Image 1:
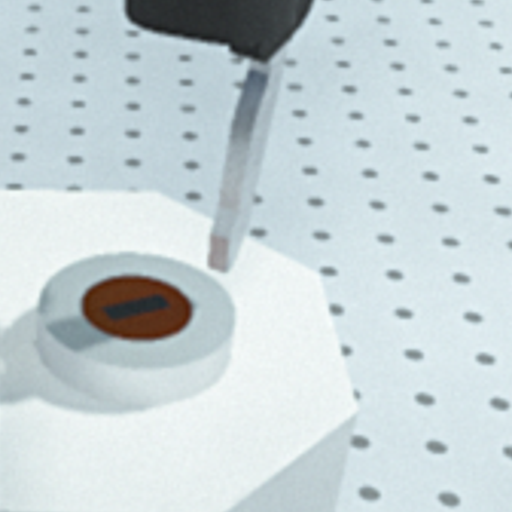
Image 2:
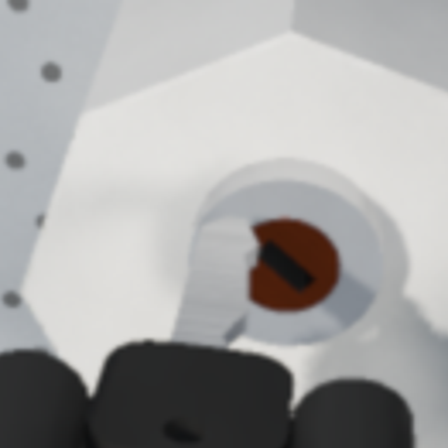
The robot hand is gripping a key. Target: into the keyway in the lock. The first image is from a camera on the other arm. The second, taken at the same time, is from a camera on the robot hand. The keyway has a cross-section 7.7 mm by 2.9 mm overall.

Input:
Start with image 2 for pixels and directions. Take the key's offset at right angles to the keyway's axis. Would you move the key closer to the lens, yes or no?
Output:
No
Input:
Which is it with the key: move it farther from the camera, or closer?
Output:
Move it farther from the camera, 7.2 mm.
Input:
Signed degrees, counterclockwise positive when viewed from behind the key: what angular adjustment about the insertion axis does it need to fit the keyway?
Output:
-39
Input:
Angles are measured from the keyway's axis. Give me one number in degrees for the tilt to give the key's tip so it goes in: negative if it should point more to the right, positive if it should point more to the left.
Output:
+2°
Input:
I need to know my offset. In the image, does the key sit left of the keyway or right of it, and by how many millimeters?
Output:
Left of it, 6.3 mm
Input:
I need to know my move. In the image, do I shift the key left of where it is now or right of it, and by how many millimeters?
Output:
Right of it, 6.3 mm
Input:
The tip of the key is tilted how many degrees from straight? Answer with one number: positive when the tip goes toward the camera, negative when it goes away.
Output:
-3°
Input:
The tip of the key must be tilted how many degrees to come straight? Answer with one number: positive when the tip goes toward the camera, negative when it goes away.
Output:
+3°
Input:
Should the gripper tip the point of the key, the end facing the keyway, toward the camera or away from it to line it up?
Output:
Toward the camera
